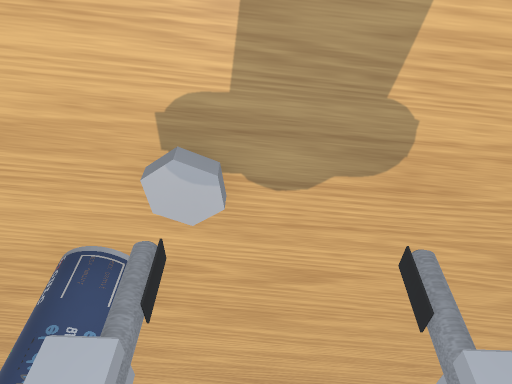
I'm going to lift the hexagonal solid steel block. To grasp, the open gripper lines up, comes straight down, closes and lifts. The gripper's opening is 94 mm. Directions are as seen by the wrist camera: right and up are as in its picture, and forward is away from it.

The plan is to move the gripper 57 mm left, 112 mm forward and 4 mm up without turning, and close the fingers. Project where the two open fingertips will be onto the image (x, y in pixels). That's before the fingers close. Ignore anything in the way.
[123, 218] and [257, 222]

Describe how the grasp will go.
It slips out as the fingers close.

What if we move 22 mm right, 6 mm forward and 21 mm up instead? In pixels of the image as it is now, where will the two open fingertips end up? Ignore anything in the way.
[220, 194] and [449, 201]

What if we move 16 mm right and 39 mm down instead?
[203, 345] and [441, 353]

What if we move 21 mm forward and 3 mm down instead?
[175, 248] and [383, 255]

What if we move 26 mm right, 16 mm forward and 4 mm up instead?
[233, 234] and [448, 240]
